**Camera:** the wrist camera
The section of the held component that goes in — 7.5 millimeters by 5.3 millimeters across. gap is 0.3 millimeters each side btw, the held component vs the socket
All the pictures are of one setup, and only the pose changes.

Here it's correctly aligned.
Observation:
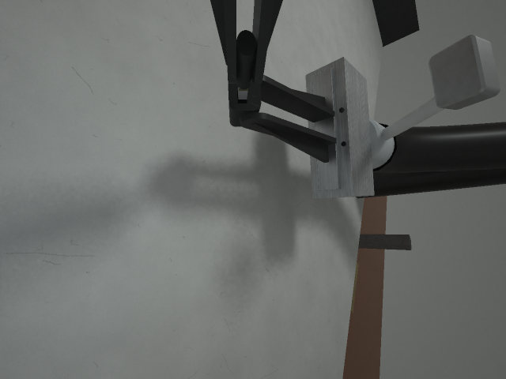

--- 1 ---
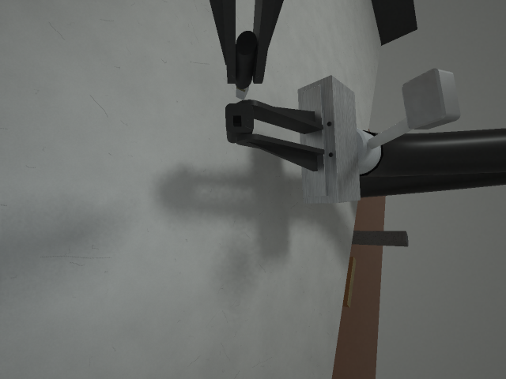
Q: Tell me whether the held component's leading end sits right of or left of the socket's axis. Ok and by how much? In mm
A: 2 mm right

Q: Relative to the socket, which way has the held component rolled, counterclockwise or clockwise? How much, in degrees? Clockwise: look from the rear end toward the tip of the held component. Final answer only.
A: 25° clockwise

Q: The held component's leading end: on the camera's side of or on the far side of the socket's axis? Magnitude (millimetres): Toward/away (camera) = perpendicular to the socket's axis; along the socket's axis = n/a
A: 8 mm to the far side

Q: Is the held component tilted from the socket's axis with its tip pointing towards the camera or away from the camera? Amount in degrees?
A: 1° towards

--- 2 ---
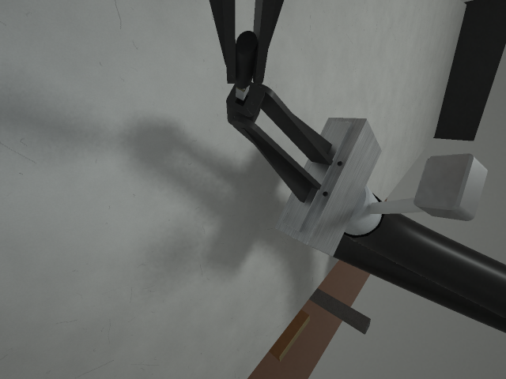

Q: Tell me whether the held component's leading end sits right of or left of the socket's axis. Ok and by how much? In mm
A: 0 mm

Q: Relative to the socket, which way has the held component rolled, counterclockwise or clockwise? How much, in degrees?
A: 0°

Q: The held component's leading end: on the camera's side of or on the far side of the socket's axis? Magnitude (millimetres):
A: 0 mm

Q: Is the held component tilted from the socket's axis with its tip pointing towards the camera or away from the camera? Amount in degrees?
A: 0°

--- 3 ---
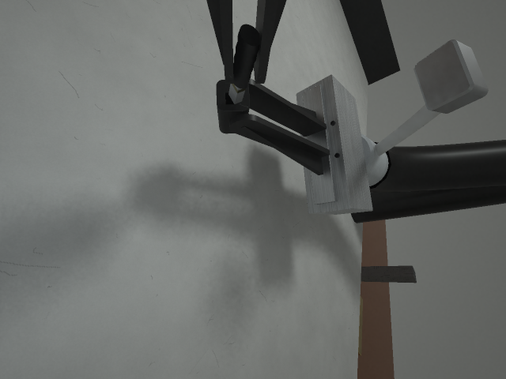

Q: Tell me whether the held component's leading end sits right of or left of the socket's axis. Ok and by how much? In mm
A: 3 mm right

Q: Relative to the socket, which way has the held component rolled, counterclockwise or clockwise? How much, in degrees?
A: 27° counterclockwise

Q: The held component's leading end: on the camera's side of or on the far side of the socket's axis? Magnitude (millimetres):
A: 2 mm to the camera's side

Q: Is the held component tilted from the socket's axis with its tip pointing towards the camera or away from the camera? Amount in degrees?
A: 1° towards

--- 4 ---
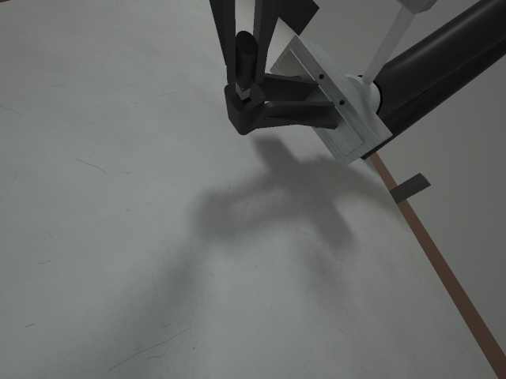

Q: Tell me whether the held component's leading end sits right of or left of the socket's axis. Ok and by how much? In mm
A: 1 mm left

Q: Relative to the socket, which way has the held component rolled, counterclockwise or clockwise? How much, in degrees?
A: 2° clockwise

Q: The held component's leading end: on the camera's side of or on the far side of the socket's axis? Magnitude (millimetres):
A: 2 mm to the far side

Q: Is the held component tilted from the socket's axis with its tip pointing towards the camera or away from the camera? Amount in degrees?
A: 9° away

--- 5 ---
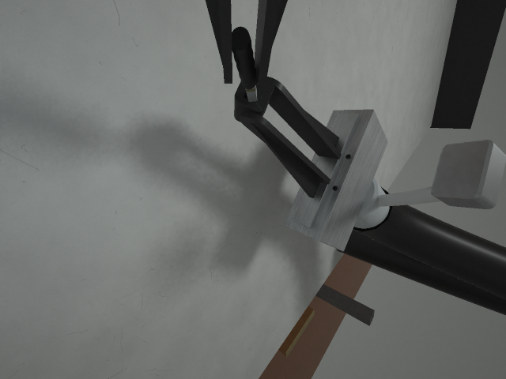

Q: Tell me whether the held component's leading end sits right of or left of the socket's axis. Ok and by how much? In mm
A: 2 mm right

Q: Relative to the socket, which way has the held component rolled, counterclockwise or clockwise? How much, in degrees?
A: 27° counterclockwise

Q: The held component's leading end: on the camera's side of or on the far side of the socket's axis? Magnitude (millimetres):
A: 2 mm to the camera's side

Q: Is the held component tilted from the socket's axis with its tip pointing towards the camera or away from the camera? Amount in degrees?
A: 3° towards

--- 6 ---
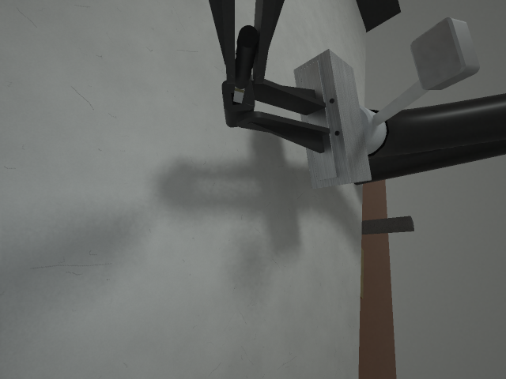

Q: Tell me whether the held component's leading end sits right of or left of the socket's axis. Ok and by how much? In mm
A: 2 mm right

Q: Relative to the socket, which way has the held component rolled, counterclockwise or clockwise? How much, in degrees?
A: 21° clockwise

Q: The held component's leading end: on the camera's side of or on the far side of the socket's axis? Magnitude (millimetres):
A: 4 mm to the camera's side

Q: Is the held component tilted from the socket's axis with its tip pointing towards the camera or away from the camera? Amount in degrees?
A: 7° towards

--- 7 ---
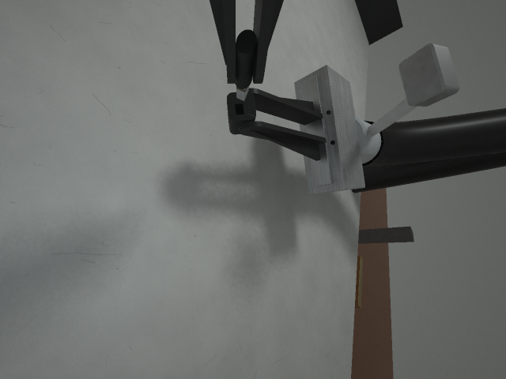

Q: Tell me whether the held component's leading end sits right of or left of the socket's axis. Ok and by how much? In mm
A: 1 mm right

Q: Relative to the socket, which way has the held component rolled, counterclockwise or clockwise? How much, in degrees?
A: 29° clockwise

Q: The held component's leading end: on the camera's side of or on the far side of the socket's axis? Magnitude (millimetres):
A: 3 mm to the camera's side

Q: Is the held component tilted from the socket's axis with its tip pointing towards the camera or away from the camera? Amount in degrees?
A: 0°
